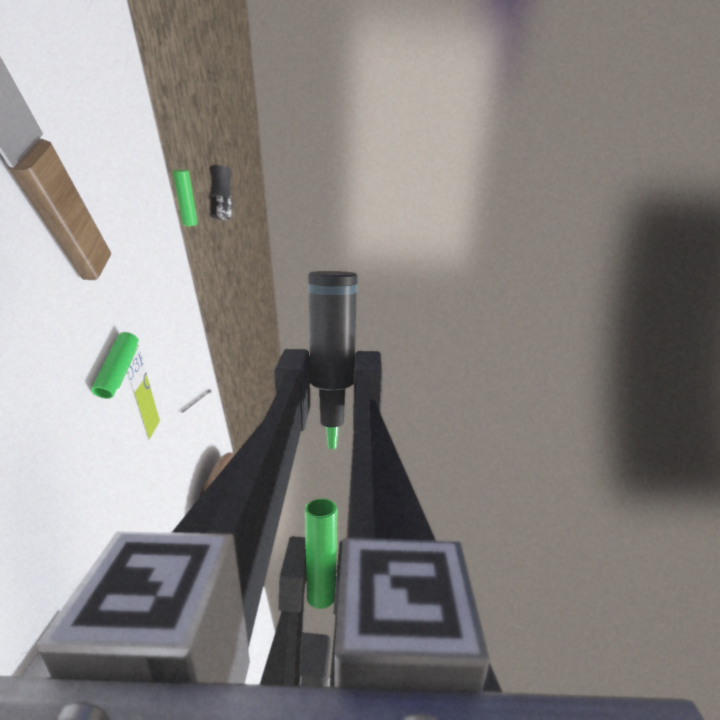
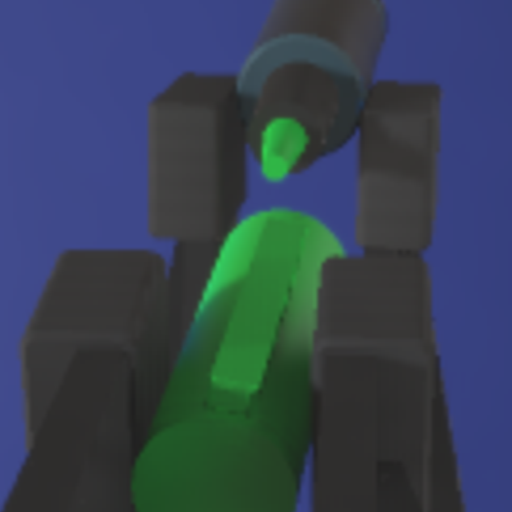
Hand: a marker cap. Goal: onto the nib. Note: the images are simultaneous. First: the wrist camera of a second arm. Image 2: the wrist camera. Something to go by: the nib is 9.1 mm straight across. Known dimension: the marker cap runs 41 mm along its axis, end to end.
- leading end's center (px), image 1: (321, 507)
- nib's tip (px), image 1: (332, 447)
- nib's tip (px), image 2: (274, 167)
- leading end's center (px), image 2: (283, 268)
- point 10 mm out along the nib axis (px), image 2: (261, 201)
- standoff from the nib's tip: 24.0 mm
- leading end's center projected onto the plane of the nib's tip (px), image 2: (311, 179)
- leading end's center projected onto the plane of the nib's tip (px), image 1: (320, 448)
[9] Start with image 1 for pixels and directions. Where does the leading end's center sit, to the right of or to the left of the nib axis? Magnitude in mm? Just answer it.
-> left, 3.9 mm
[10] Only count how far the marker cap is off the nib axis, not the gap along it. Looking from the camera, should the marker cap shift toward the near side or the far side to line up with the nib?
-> Far side
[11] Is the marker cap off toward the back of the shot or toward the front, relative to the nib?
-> Toward the front
